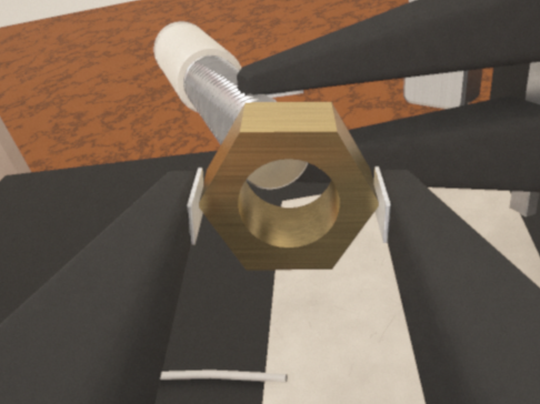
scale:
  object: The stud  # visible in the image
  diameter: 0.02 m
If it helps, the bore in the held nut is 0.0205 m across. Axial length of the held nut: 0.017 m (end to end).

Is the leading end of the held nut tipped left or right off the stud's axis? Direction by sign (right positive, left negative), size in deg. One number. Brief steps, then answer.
Leading end at [288, 168]
10 mm back along its center line: [288, 188]
If it were straight, that would be at [303, 184]
The difference has a component of 14.0 px left
At about 4.48 px/mm, that's 14.0 / 4.48 = 3.1 mm
Its back end leans asin(3.1 / 10) = 18° that way, so its leading end points right
=> 18
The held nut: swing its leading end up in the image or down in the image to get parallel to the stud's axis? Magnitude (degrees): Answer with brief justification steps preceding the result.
Leading end at [288, 168]
10 mm back along its center line: [288, 188]
If it were straight, that would be at [303, 184]
The difference has a component of 3.1 px down in the image
At about 4.3 px/mm, that's 3.1 / 4.3 = 0.7 mm
Its back end leans asin(0.7 / 10) = 4° that way, so its leading end points up in the image
=> down, 4 deg
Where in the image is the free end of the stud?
[274, 153]
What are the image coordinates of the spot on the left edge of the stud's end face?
[238, 157]
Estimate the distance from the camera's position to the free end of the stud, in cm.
14.5 cm
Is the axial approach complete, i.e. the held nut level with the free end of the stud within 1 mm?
no
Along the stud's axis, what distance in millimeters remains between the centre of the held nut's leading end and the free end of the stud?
10.4 mm
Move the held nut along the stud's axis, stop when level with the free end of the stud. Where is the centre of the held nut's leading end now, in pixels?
[275, 153]
